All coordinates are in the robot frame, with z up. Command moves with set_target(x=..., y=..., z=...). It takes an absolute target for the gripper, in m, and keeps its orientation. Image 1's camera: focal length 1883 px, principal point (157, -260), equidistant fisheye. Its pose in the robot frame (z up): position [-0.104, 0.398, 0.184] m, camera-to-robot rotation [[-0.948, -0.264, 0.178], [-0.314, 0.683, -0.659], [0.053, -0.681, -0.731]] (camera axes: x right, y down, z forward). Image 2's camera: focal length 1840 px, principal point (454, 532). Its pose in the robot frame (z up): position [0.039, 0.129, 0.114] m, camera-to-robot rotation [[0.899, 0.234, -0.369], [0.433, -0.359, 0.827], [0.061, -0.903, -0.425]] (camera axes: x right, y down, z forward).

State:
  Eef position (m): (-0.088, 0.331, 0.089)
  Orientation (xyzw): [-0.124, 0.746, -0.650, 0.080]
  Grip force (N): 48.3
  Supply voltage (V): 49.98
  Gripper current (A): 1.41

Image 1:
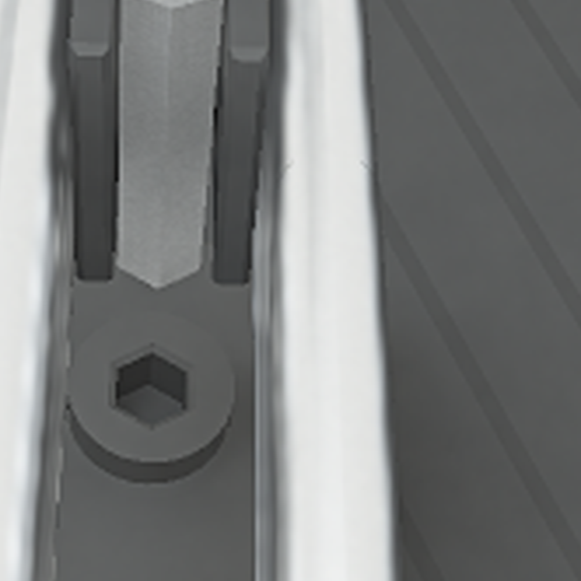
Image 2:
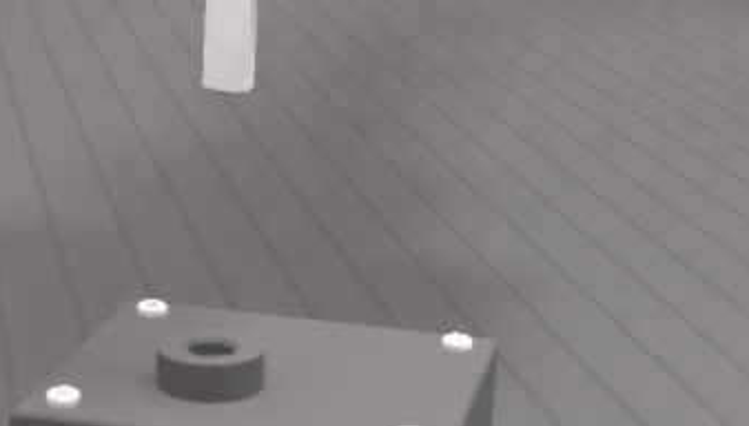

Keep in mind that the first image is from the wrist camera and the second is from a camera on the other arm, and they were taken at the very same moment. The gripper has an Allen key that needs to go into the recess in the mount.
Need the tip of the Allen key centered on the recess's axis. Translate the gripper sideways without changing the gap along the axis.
set_target(x=-0.088, y=0.327, z=0.089)
